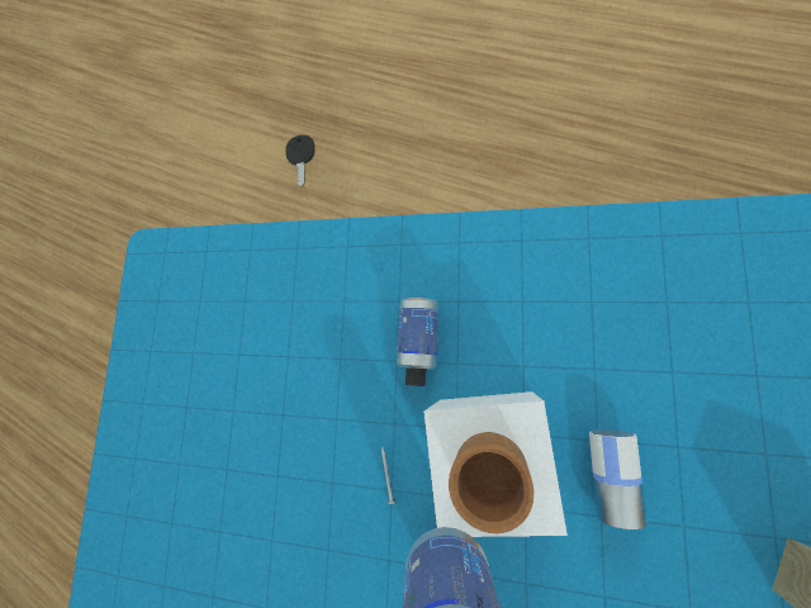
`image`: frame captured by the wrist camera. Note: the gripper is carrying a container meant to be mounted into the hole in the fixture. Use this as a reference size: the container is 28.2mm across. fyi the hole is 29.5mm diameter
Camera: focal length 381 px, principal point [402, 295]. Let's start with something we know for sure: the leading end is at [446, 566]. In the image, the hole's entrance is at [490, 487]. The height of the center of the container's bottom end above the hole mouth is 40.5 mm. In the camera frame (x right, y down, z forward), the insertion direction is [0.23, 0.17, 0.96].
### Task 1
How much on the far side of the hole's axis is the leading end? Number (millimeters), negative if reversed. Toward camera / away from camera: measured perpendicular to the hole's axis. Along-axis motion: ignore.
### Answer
17.1
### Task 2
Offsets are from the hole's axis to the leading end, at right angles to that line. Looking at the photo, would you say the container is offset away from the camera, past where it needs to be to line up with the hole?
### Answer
Yes
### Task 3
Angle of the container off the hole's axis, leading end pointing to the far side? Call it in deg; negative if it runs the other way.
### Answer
-3.4
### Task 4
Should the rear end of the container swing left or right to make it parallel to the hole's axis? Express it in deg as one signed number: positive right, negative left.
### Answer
-10.7
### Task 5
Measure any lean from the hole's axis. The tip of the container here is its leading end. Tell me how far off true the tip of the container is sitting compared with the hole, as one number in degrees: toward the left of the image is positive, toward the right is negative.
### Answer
10.7°
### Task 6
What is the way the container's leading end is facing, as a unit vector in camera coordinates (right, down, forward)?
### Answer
[0.06, 0.08, 0.99]
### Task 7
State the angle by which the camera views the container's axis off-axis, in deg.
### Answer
30.7°
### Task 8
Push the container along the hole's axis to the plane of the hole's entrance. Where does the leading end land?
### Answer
[457, 520]
